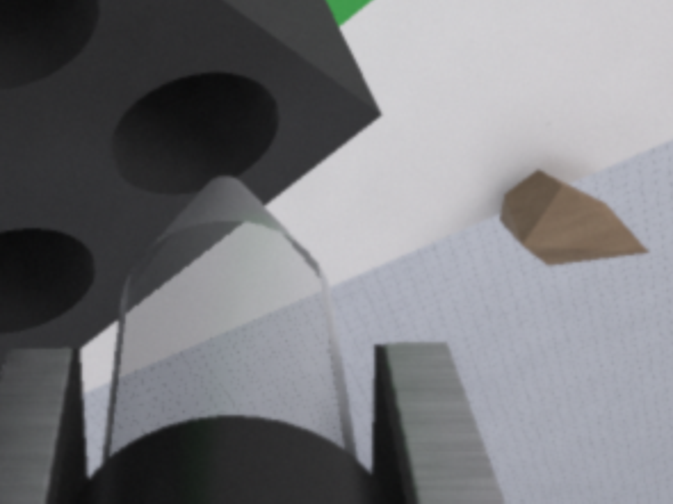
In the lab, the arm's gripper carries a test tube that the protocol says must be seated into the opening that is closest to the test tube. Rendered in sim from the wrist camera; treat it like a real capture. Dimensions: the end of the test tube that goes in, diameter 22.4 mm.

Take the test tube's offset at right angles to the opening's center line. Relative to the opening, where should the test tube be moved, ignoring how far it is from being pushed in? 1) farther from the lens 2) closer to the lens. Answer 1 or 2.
1
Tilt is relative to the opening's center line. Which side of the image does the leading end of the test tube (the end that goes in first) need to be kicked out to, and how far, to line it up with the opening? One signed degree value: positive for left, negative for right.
9.6°
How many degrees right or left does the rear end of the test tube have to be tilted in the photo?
9.6° right.
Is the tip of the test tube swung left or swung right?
It's swung right.
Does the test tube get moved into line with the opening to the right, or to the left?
left
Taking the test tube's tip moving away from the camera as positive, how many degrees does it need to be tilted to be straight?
-20.1°
